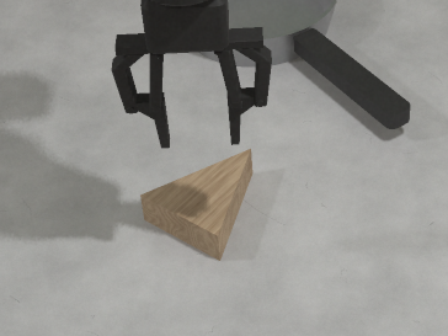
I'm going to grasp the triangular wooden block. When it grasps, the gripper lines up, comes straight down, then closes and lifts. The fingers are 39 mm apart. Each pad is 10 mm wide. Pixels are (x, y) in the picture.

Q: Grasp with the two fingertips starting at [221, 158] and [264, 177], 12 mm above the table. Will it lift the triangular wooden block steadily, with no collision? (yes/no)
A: yes
